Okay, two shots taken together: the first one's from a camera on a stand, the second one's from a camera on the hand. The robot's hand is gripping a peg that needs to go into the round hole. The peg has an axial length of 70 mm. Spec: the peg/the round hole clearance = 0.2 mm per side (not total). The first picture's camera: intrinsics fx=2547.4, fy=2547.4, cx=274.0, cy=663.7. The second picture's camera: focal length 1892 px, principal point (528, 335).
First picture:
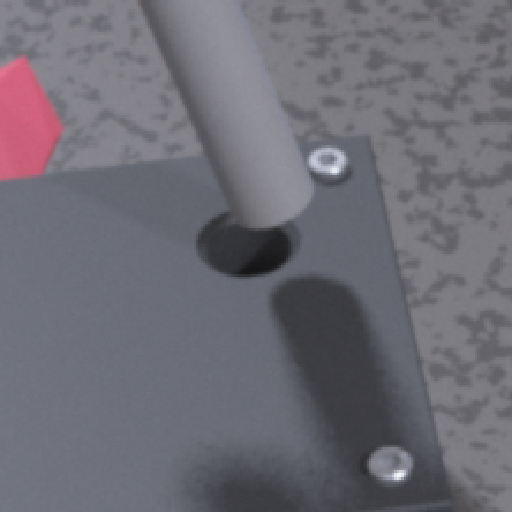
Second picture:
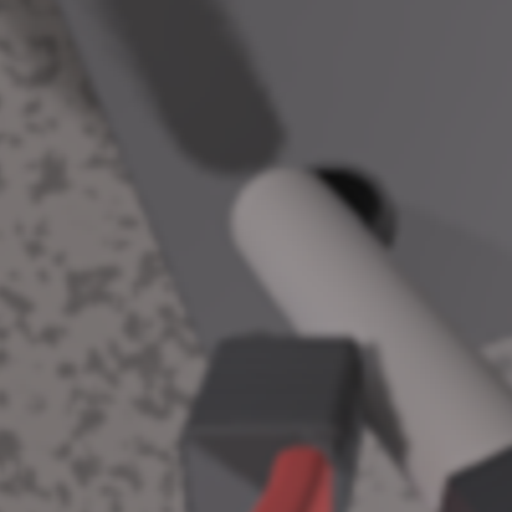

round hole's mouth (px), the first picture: (248, 242)
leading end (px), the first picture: (272, 199)
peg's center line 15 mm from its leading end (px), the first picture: (224, 86)
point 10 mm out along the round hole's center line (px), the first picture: (242, 170)
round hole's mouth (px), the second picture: (333, 222)
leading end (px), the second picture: (284, 220)
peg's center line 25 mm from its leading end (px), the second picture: (369, 323)
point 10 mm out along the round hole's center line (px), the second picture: (332, 260)
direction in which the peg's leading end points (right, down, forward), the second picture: [-0.36, -0.35, 0.86]
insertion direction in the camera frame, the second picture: [-0.09, -0.38, 0.92]
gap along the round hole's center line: 9 mm
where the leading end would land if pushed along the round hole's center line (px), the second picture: (287, 187)
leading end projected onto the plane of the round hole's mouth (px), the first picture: (277, 265)
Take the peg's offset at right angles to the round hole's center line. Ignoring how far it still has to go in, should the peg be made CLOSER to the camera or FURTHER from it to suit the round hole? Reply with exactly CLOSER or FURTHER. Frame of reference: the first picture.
FURTHER
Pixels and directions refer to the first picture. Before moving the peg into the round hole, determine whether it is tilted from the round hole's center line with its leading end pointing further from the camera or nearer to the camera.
nearer
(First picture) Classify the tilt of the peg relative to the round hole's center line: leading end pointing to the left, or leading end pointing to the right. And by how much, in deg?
right, 15°
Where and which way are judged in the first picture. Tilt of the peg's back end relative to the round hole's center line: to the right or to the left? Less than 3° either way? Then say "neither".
left
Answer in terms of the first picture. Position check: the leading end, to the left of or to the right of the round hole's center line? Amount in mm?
right, 3 mm
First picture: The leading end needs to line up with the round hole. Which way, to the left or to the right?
left
